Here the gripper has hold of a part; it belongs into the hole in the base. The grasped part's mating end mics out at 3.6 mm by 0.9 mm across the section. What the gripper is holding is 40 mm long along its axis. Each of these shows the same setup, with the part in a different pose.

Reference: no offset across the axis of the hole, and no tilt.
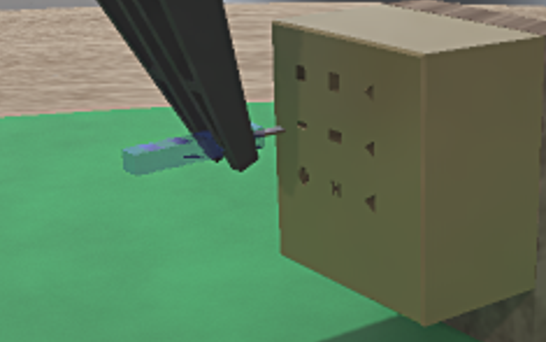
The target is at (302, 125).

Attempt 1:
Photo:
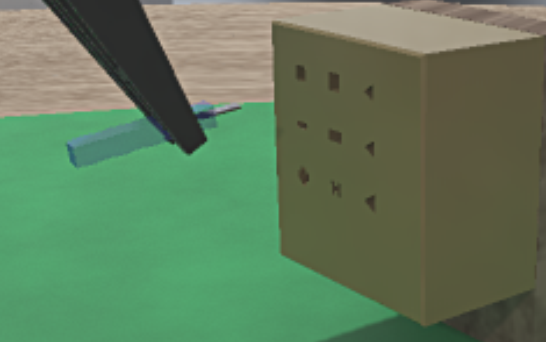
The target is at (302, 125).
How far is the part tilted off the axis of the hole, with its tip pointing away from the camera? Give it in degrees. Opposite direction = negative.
-10.0
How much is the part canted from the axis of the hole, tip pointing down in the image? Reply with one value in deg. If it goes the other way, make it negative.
-4.3
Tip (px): (238, 105)
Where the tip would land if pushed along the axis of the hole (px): (301, 93)
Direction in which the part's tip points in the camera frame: [0.84, -0.32, 0.44]

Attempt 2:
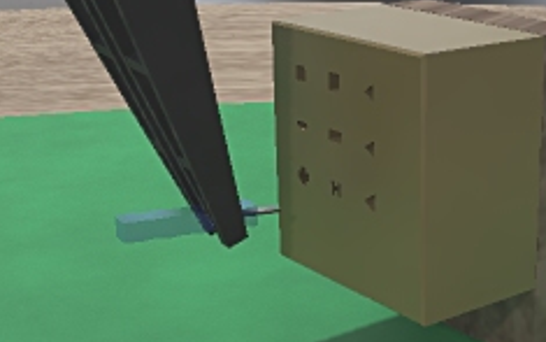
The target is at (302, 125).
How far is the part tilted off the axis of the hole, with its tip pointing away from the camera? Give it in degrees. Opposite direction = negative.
-5.4
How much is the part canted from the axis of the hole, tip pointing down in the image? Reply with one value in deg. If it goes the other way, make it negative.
6.3
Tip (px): (277, 209)
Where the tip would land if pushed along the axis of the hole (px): (300, 203)
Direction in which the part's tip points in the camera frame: [0.83, -0.16, 0.54]

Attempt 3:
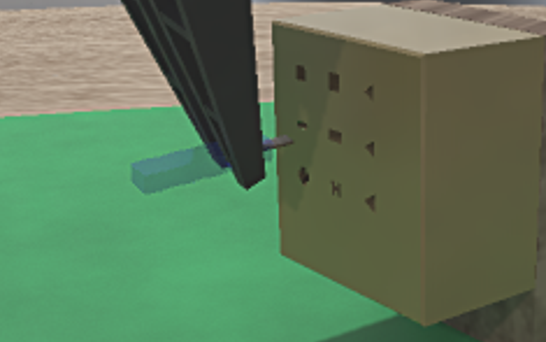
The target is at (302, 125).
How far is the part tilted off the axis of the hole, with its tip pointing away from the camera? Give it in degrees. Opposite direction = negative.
-0.4
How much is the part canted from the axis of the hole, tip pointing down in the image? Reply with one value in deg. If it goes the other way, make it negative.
-1.8
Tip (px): (289, 139)
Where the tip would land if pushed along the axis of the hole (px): (307, 135)
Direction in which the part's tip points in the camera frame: [0.75, -0.29, 0.59]

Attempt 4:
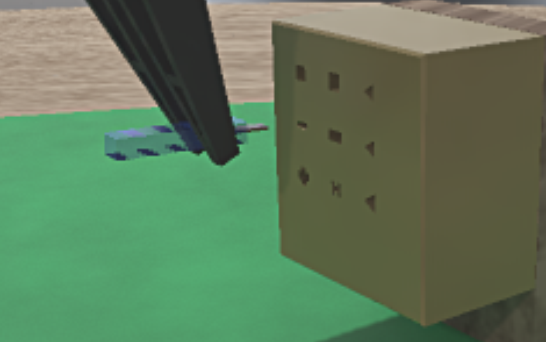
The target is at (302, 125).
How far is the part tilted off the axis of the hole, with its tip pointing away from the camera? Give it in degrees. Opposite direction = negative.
2.1
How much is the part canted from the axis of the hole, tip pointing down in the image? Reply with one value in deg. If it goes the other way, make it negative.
4.0
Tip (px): (264, 126)
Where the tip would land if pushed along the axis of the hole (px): (299, 119)
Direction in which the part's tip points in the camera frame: [0.74, -0.20, 0.64]

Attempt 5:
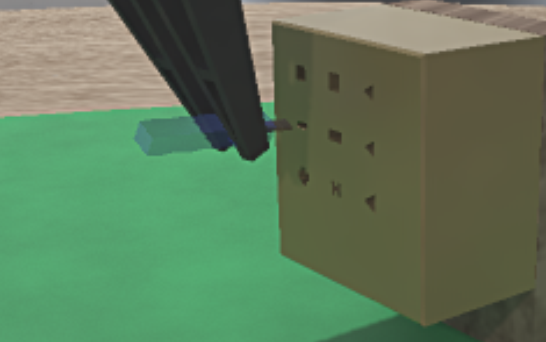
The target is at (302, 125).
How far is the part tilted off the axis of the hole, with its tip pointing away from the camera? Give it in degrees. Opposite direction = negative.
7.4
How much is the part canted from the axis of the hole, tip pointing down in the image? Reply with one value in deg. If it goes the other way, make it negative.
5.1
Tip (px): (288, 124)
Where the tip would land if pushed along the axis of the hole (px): (306, 120)
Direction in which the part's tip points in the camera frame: [0.68, -0.18, 0.71]

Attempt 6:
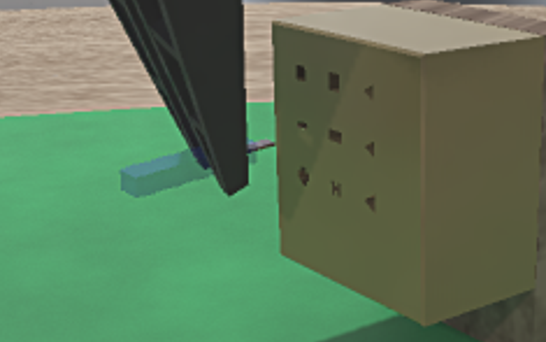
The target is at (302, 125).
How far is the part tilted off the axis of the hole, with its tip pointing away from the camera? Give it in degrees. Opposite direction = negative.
7.4
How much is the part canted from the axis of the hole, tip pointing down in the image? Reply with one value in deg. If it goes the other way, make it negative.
-2.8
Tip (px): (269, 142)
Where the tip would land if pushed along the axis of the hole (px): (303, 135)
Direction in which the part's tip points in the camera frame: [0.66, -0.31, 0.68]

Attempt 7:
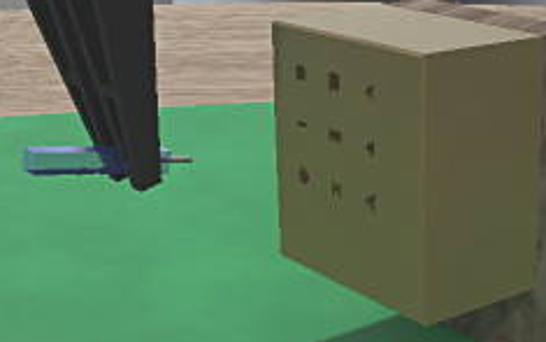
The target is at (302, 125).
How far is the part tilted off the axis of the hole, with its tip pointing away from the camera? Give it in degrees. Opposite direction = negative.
6.6
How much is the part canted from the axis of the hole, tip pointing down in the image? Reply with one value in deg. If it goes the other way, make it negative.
10.3
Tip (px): (188, 159)
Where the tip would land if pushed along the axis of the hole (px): (297, 135)
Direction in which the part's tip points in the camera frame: [0.70, -0.09, 0.71]
